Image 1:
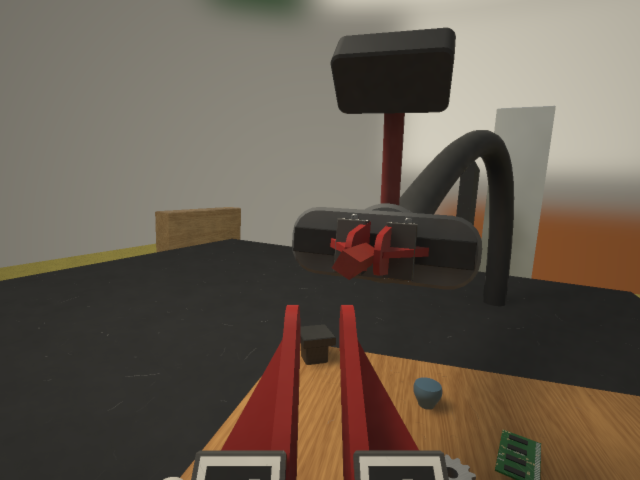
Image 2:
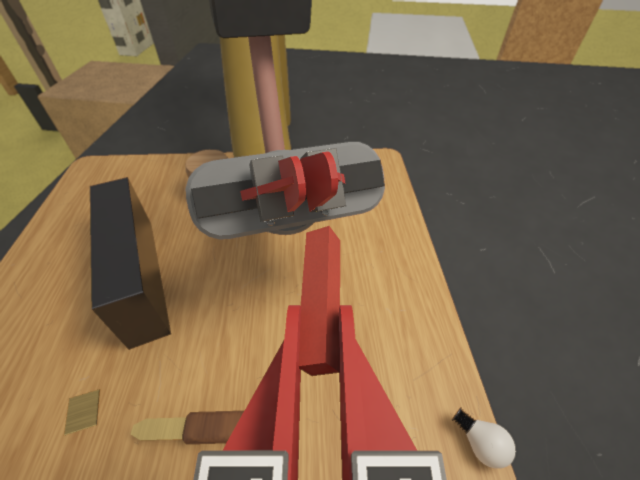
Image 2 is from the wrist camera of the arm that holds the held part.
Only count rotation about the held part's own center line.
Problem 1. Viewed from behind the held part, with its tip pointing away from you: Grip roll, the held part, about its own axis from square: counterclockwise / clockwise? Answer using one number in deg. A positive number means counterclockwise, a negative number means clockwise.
27
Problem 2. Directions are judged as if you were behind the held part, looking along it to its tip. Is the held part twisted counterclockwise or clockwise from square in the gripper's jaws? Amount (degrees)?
counterclockwise, 27°
